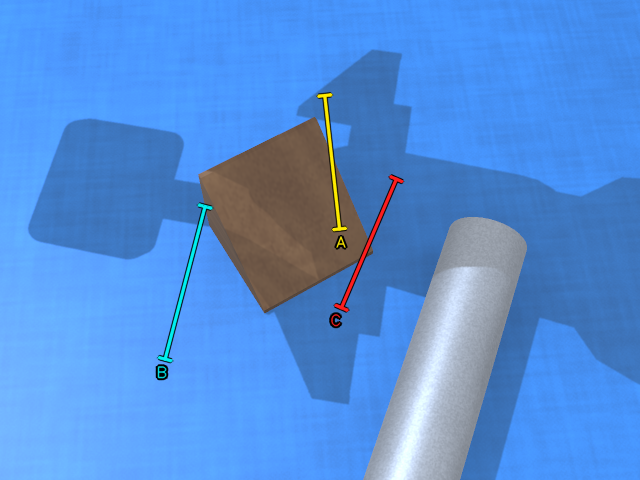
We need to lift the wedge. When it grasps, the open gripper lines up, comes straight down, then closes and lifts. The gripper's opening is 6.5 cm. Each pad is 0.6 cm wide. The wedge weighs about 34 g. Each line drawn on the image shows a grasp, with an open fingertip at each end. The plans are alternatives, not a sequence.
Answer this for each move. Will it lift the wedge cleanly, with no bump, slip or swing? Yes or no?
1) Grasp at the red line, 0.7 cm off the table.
No
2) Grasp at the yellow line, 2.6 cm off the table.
No
